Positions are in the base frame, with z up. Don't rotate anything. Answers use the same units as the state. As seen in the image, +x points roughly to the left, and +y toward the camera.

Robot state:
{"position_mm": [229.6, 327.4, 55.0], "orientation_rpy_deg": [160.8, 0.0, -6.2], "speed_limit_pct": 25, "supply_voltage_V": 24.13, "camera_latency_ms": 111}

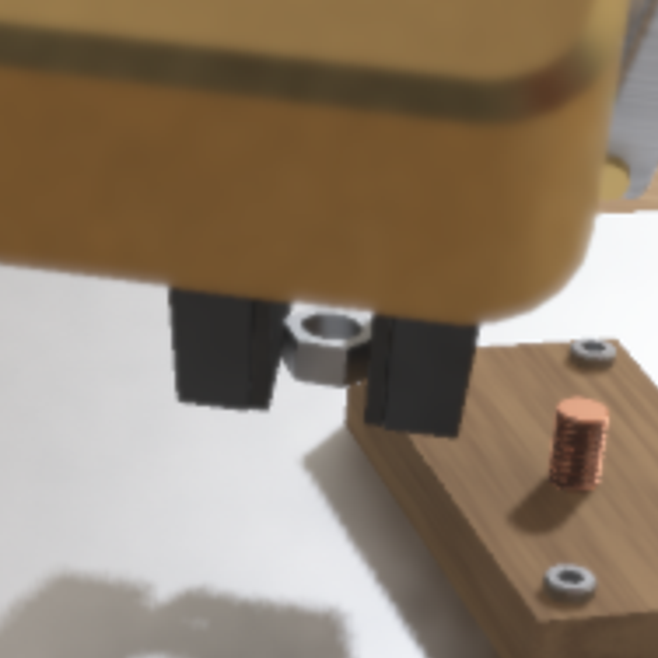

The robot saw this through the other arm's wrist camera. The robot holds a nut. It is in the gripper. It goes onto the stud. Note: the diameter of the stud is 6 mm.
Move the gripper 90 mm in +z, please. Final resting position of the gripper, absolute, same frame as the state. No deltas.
[229.6, 327.4, 145.0]
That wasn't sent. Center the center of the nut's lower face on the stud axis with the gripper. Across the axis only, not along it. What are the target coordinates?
[201.1, 330.2, 55.0]
